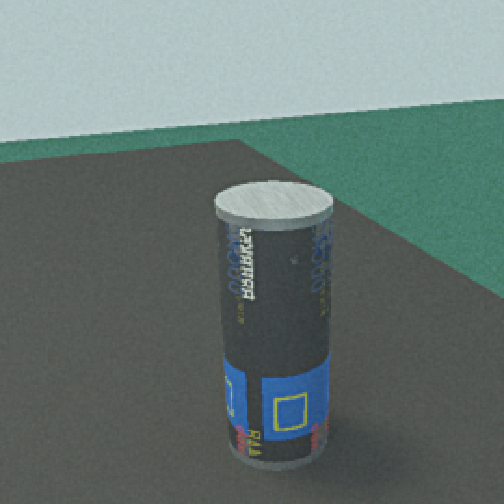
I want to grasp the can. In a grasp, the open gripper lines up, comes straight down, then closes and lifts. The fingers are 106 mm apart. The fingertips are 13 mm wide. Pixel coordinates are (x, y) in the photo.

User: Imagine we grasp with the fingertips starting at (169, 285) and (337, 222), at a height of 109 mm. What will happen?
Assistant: It's held firmly, and lifts cleanly.
